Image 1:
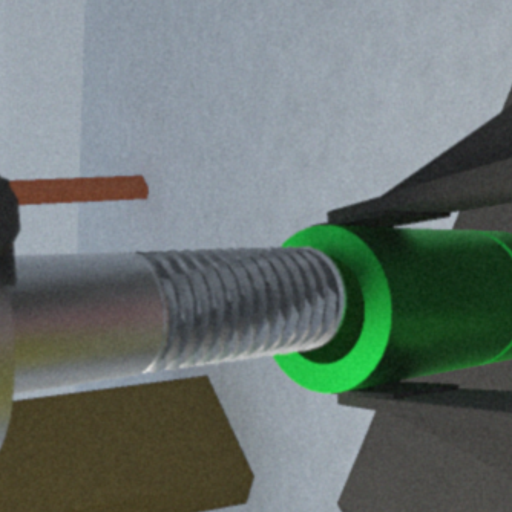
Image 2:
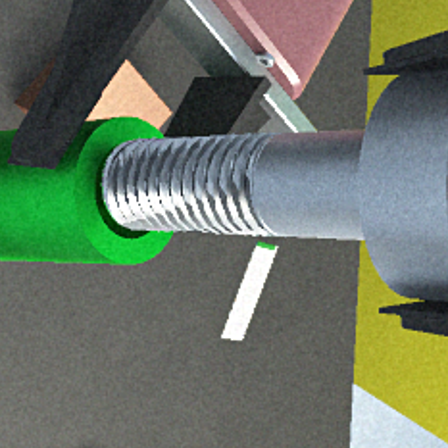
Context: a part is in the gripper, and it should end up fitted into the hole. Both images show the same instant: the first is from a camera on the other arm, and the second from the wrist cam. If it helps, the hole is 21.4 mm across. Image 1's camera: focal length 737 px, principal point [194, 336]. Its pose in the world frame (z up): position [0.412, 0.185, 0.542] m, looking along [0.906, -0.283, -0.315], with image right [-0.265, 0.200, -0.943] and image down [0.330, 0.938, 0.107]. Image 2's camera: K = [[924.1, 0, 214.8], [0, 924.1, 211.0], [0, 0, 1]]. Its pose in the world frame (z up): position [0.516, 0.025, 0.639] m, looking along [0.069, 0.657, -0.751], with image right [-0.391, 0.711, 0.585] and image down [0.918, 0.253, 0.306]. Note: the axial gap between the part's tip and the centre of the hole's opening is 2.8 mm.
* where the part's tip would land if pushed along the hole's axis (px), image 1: [318, 297]

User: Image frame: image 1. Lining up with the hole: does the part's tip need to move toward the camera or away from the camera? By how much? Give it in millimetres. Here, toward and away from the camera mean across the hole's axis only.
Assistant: 0 mm

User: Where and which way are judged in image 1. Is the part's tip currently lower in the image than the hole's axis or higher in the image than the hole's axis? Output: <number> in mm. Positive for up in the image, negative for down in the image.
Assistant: 2

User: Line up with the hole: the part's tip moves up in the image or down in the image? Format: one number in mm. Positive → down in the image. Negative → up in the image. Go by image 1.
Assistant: 2
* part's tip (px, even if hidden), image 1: [308, 297]
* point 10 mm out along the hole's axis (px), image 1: [284, 312]

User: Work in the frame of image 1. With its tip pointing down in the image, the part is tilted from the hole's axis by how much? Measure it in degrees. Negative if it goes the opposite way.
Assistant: -1

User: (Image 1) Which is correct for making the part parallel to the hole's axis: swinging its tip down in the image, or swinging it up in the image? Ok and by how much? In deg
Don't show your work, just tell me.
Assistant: 1° down
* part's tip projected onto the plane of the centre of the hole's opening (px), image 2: [124, 184]
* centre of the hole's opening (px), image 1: [319, 309]
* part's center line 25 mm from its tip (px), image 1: [207, 306]
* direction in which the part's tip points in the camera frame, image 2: [-0.75, -0.02, 0.66]
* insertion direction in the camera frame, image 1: [0.77, -0.07, 0.64]
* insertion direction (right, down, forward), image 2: [-0.75, 0.01, 0.66]
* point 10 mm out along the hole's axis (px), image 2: [163, 189]

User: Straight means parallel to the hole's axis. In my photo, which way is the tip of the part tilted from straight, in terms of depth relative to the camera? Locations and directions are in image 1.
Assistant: Toward the camera

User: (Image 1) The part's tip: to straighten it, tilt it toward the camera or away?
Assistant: Away, by 2°.
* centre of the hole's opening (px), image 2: [131, 190]
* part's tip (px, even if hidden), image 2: [133, 184]
